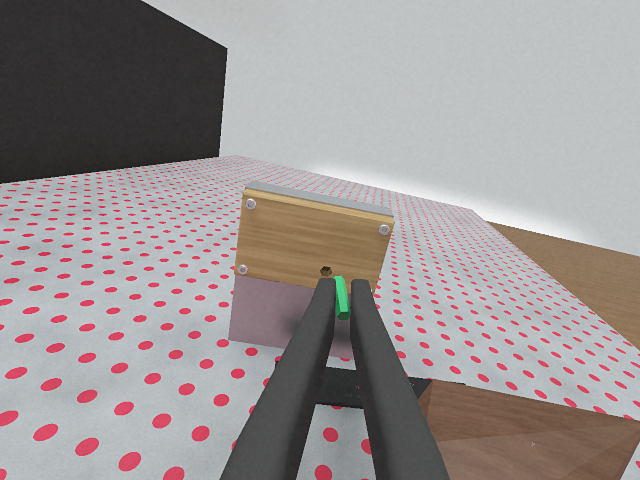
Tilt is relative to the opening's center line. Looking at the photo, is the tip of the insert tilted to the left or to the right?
To the left.
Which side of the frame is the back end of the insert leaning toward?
Right
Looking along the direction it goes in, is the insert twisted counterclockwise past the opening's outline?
Yes.
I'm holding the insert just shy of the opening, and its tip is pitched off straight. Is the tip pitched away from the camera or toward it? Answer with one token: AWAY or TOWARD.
TOWARD
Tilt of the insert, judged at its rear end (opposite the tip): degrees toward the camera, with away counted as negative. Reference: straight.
-15°
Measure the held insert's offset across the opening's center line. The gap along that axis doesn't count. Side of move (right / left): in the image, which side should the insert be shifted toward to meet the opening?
Left
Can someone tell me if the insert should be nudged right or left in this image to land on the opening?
It should be nudged left.
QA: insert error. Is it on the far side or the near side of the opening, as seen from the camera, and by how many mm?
Near side, 2 mm
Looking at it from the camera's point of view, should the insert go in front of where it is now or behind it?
behind
